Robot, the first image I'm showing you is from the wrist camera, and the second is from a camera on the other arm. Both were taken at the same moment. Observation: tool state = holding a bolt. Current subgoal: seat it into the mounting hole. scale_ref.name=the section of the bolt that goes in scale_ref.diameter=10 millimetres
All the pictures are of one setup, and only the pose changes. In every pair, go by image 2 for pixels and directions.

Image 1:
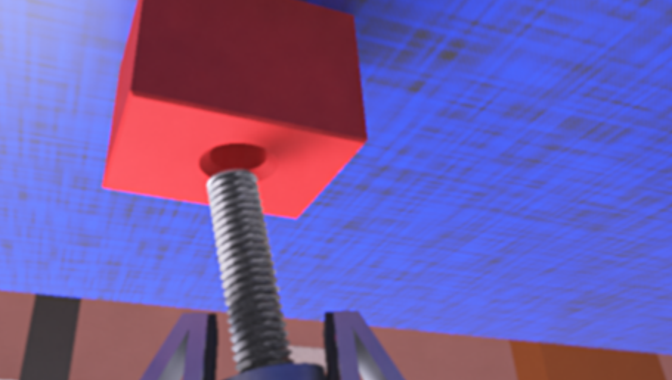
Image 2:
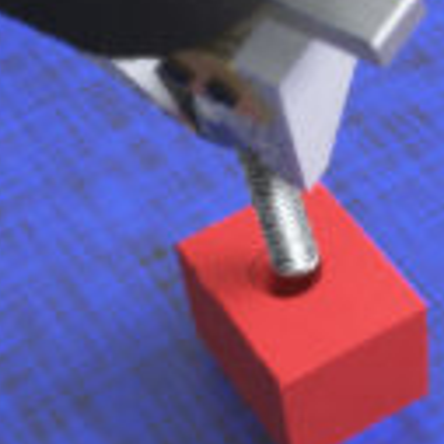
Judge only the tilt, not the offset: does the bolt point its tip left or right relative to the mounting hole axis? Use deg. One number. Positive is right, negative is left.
7

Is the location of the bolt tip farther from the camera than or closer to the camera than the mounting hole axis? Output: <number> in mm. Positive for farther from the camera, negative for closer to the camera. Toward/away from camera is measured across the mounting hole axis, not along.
0.4

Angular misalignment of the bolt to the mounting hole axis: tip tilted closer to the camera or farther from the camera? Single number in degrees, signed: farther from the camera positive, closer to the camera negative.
-8

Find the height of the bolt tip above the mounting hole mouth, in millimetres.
2.5

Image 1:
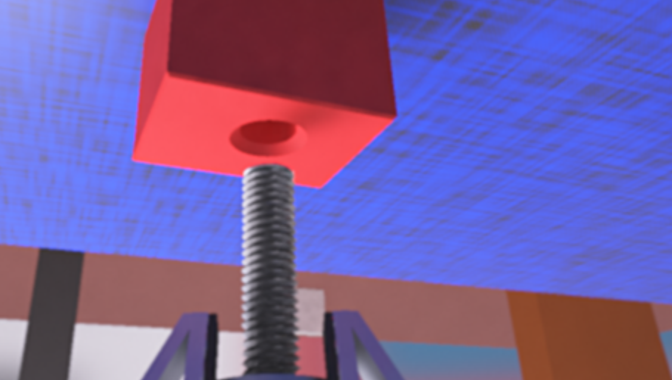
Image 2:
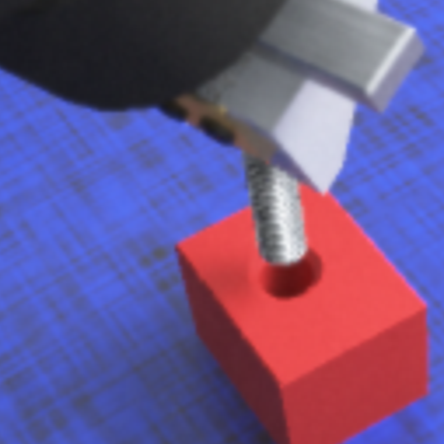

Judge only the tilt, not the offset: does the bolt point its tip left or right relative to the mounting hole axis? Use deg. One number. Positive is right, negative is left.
0

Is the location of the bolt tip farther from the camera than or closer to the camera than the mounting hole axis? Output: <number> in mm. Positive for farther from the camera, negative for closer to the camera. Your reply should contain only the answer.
0.0

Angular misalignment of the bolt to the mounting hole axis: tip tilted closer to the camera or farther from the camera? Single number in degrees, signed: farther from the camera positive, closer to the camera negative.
0

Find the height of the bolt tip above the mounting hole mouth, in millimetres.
7.4
